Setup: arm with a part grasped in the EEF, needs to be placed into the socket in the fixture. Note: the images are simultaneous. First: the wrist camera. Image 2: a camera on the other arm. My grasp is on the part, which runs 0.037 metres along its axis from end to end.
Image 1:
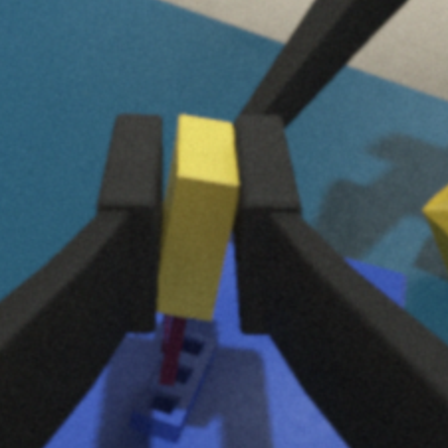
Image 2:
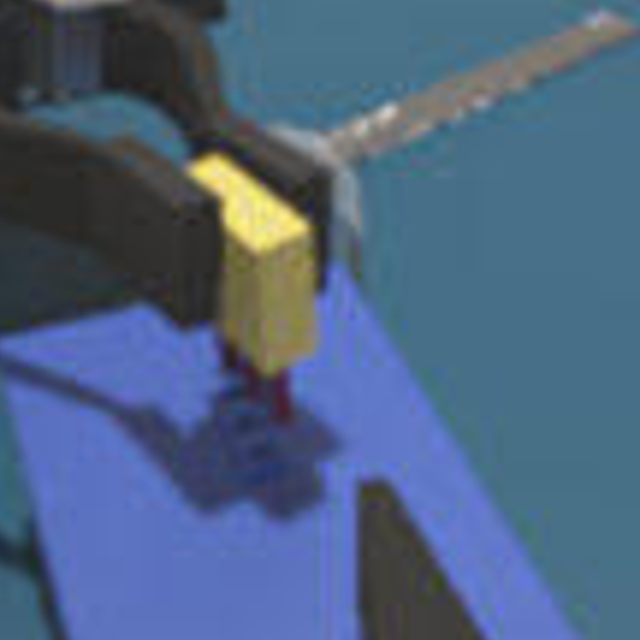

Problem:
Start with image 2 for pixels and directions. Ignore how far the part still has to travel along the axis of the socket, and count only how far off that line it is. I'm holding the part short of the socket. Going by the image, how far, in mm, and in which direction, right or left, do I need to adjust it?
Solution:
2.1 mm, left
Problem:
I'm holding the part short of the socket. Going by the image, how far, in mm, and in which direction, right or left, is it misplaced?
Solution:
2.1 mm, right
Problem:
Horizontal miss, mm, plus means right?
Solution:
2.1 mm
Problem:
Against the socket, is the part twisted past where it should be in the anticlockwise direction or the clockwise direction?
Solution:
anticlockwise
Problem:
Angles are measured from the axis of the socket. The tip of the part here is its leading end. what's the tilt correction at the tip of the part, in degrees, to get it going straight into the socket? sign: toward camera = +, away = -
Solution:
+2°
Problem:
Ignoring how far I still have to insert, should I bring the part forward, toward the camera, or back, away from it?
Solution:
I should bring it forward.
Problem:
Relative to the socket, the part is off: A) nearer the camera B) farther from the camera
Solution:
B
